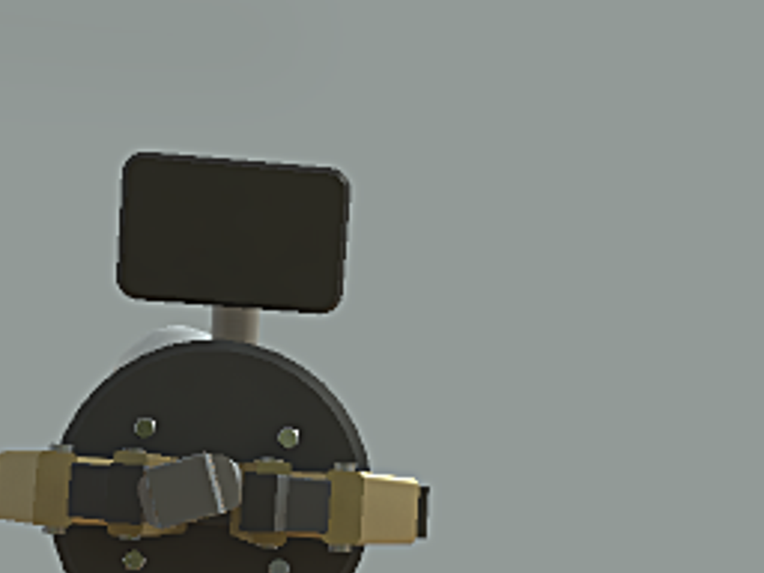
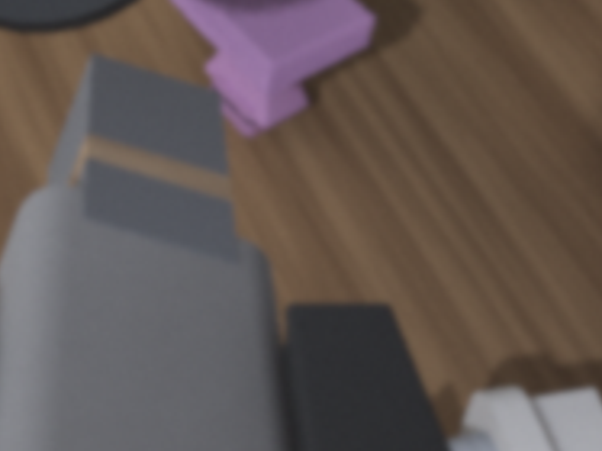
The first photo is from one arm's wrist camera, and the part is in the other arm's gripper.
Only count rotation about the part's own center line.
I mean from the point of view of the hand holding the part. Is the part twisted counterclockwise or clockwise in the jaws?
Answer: Clockwise
